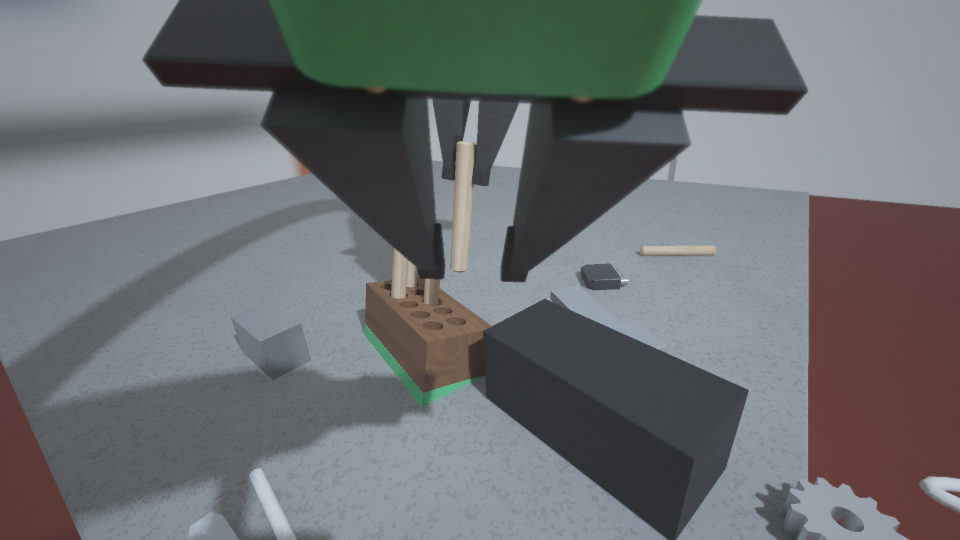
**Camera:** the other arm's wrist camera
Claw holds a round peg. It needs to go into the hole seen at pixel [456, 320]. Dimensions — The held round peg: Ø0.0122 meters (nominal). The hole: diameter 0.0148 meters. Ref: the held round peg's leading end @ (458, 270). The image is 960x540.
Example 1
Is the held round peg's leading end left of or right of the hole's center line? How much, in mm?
left, 2.1 mm

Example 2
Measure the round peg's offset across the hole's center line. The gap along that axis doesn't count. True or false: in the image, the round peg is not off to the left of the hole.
False

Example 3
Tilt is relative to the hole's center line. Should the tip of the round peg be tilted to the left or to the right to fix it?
The tip should be tilted to the left.

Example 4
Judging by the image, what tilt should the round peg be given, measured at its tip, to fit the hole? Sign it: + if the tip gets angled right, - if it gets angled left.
-2°

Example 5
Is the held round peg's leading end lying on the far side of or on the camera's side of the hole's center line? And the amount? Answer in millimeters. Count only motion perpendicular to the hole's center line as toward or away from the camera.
camera's side, 10.5 mm
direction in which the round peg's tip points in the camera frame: [-0.07, 0.95, 0.30]
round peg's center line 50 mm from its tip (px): (463, 197)
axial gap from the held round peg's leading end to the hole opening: 43.3 mm
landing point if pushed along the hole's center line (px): (452, 326)
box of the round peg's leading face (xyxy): [451, 268, 465, 272]
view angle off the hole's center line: 64°
